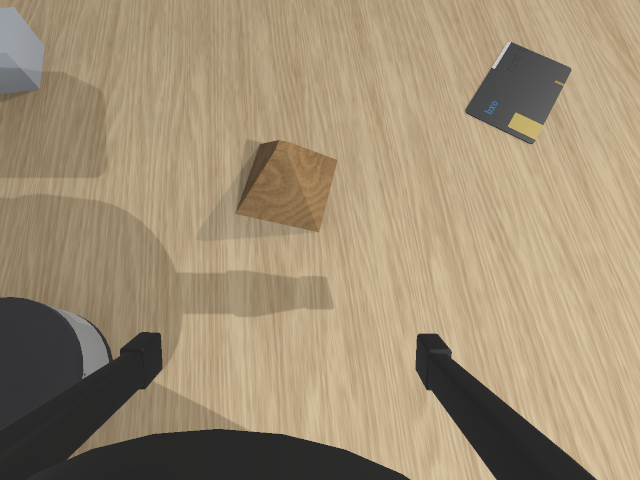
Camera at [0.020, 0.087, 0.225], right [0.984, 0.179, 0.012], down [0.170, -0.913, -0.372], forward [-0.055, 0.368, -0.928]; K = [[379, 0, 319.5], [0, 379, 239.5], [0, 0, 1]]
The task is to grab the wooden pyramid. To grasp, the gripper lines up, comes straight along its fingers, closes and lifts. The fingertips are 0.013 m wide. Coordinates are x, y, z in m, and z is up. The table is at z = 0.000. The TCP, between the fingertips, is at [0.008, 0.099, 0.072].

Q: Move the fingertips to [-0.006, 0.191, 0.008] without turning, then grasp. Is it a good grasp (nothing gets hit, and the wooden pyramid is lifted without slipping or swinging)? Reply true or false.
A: false
